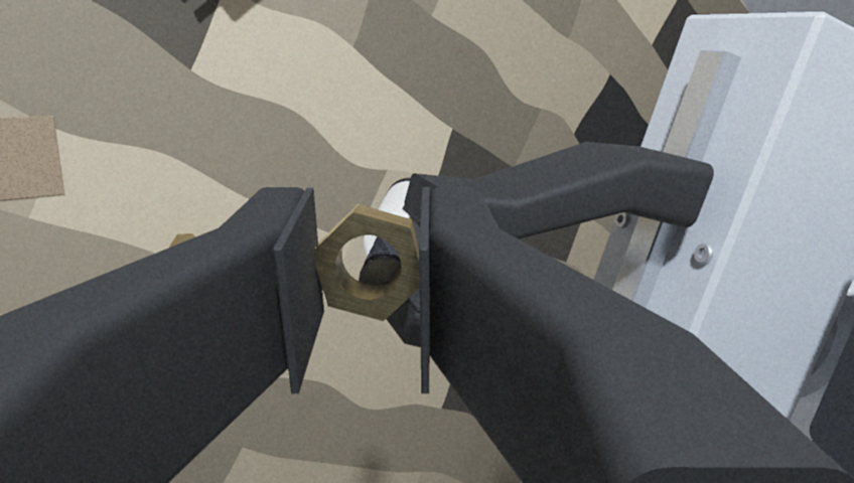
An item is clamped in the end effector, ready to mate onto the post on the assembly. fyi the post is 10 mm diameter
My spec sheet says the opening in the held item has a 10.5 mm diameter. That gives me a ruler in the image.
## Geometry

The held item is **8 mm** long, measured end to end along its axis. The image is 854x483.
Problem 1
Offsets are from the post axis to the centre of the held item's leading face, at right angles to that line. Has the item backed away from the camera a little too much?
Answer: No
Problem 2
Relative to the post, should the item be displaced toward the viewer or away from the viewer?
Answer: Away from the viewer
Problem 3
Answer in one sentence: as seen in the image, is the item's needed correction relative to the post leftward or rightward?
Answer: Its needed correction is rightward.
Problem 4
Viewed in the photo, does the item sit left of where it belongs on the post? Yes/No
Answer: Yes
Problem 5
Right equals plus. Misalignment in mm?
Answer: -4 mm
